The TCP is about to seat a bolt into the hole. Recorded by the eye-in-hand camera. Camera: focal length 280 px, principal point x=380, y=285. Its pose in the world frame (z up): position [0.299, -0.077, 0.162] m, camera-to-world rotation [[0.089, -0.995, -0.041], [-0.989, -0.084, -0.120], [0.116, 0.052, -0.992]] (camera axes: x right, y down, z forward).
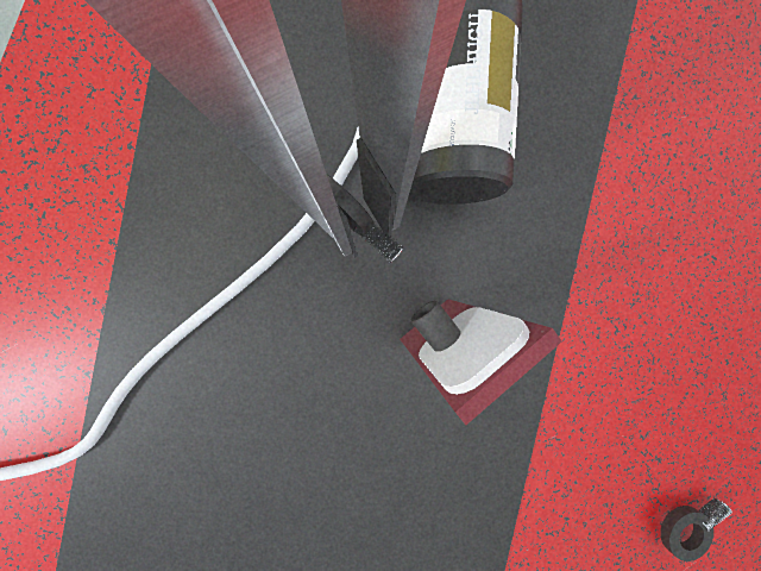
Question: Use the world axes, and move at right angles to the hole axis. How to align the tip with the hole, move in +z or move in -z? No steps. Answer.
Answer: +z
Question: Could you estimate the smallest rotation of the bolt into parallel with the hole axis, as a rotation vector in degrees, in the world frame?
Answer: [0, 0, -11]
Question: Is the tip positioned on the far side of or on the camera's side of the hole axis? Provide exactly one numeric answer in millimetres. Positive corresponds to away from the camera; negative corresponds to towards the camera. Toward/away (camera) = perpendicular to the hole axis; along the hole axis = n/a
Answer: 11.8
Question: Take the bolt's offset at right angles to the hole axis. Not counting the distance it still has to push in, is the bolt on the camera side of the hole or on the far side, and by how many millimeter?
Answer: On the far side, 11.8 mm.
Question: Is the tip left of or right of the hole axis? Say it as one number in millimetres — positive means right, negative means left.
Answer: 5.7
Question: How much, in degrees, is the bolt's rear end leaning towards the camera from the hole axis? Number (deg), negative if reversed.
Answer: 2
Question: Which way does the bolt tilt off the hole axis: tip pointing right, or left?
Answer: right
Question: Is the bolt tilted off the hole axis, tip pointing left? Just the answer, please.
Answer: no
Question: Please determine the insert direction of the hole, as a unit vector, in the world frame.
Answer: [-0.72, -0.69, 0.00]
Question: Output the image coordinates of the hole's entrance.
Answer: x=423, y=310
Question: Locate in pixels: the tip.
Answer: x=397, y=255
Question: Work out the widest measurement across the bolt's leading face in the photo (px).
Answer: 22
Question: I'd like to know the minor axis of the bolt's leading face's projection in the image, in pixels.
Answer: 2
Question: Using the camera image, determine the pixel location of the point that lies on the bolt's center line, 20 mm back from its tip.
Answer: x=362, y=224
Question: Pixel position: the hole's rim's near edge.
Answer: x=425, y=313
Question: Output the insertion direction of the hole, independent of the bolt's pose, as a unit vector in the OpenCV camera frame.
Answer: [0.62, 0.77, 0.11]
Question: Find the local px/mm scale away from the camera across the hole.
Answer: 0.7
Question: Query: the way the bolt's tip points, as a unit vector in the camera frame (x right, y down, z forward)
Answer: [0.75, 0.64, 0.12]
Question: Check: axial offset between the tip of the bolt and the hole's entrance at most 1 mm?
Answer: no
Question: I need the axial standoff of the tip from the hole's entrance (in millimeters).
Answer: 23.9
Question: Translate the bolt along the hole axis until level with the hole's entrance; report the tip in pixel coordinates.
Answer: x=429, y=296
